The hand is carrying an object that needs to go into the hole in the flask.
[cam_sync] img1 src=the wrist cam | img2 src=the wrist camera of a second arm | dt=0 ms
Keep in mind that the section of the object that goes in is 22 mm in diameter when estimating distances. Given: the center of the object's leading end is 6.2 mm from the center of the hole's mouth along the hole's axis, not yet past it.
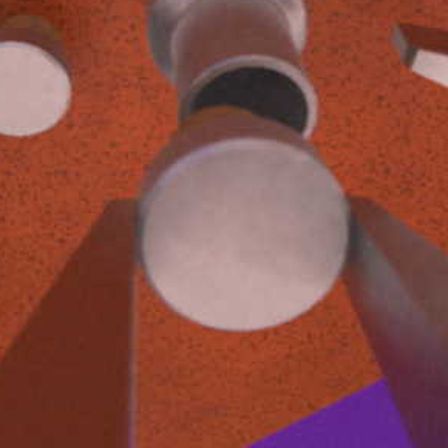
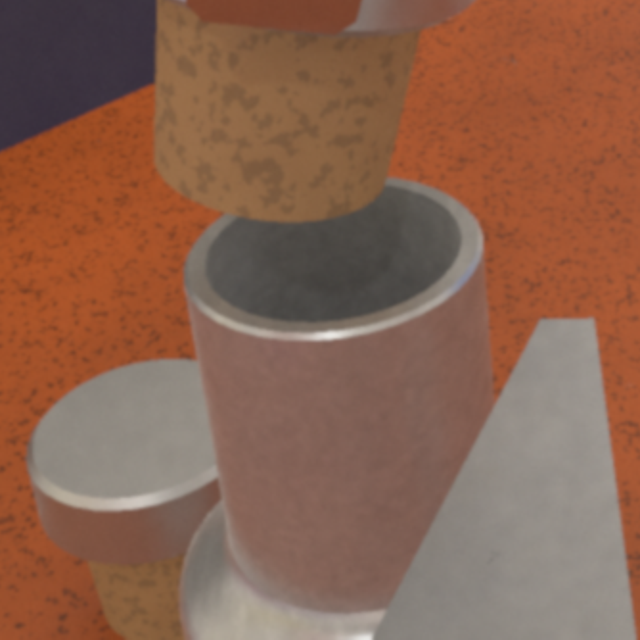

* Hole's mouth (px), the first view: (248, 118)
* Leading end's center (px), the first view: (222, 158)
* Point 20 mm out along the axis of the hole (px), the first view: (265, 187)
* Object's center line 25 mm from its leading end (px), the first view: (241, 227)
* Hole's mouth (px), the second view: (334, 247)
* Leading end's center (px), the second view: (272, 163)
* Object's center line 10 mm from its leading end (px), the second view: (285, 60)
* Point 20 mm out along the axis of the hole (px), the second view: (308, 37)
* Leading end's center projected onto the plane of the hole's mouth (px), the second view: (280, 223)
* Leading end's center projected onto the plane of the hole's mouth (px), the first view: (219, 138)
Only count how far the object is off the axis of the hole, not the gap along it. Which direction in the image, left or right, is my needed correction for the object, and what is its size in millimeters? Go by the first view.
Right, 6.2 mm
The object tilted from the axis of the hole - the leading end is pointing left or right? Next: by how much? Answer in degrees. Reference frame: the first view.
Left, 2.7°
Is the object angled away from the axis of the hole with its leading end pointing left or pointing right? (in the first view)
Left
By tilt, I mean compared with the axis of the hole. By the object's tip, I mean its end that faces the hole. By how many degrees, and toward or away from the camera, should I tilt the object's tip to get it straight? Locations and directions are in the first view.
13.1 degrees, toward the camera.
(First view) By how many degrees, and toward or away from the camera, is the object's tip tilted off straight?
13.1 degrees, away from the camera.
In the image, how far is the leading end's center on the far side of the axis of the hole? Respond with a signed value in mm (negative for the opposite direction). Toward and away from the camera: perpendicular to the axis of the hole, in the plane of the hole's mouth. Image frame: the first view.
3.3
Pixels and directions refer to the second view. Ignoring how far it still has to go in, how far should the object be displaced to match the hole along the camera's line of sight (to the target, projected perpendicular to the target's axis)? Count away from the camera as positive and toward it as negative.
-5.4 mm
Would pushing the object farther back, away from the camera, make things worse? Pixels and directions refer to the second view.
Yes
